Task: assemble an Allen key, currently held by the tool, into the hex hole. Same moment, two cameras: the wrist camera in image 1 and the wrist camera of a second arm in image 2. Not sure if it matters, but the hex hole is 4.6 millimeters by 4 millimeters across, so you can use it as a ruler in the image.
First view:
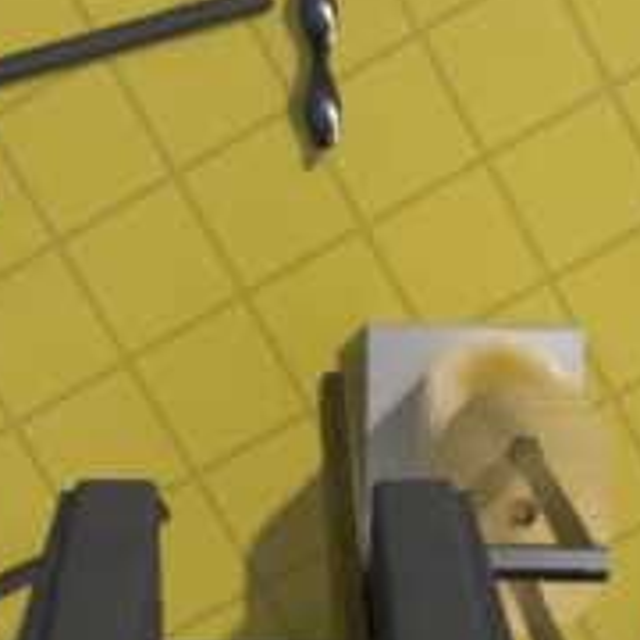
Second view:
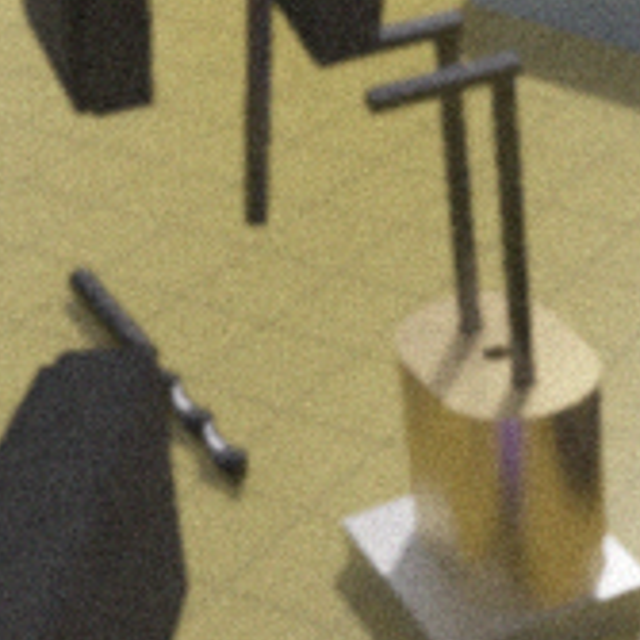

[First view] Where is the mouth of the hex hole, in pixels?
(522, 512)
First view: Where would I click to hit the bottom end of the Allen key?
(333, 383)
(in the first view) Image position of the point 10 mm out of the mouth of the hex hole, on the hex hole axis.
(532, 535)
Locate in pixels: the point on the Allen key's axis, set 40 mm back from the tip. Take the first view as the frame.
(350, 592)
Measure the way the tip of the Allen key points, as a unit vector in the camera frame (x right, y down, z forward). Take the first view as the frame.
[0.00, -0.50, 0.87]
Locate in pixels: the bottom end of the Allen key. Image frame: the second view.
(256, 220)
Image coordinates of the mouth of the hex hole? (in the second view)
(496, 353)
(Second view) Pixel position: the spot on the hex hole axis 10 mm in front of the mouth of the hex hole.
(491, 291)
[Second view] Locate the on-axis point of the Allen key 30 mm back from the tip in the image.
(259, 47)
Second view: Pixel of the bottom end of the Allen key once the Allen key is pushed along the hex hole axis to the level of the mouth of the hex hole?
(273, 339)
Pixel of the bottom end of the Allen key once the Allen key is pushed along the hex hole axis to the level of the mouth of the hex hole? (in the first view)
(331, 354)
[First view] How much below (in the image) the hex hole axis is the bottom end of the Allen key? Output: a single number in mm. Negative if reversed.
-21
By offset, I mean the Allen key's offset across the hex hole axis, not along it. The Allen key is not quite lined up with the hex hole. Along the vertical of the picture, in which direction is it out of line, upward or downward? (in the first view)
Upward
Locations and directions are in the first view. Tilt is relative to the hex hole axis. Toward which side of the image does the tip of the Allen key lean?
Left
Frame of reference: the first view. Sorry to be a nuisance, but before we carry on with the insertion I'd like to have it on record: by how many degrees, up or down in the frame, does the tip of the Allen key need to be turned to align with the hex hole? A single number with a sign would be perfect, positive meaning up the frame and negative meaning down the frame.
-17.4°
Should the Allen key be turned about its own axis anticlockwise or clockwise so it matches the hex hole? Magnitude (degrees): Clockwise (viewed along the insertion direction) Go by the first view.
Can't tell exactly from this view: somewhere between 10.0° clockwise and 20.0° anticlockwise. I'd look again from closer, or from another side.
